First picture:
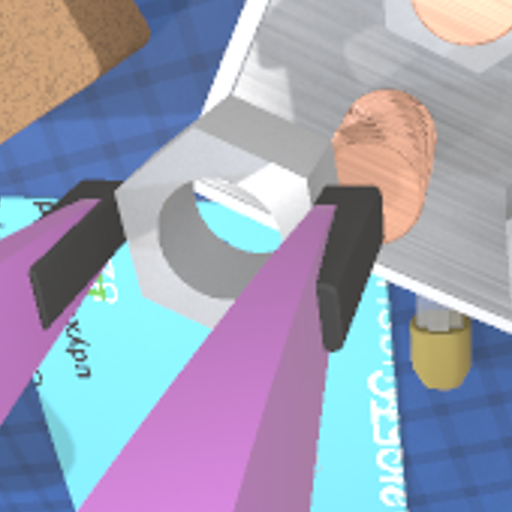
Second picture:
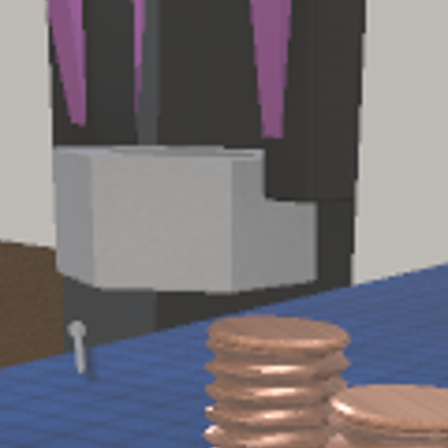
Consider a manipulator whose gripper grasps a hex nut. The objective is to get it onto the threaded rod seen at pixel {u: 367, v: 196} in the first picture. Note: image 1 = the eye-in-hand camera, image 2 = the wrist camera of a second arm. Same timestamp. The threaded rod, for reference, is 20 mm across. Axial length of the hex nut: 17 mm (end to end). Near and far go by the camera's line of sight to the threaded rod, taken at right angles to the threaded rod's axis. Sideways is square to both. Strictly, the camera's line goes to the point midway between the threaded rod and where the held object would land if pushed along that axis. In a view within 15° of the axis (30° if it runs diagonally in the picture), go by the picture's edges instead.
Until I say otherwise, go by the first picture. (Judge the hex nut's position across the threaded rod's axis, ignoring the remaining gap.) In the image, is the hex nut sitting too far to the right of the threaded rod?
No
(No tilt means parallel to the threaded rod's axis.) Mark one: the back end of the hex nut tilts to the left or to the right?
left
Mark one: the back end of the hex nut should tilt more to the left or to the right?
right
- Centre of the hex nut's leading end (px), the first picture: (251, 197)
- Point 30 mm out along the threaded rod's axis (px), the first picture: (339, 279)
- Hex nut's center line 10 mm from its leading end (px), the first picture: (232, 222)
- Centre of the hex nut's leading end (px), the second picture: (185, 277)
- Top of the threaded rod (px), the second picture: (278, 328)
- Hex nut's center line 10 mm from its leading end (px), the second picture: (184, 204)
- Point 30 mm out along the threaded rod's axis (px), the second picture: (287, 97)
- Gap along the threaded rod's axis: 3.9 mm
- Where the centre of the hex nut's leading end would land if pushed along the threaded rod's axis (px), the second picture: (185, 304)
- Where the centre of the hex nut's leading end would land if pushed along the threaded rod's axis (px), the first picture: (256, 188)
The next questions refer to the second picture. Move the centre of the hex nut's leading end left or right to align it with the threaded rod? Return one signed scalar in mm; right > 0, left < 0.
13.1
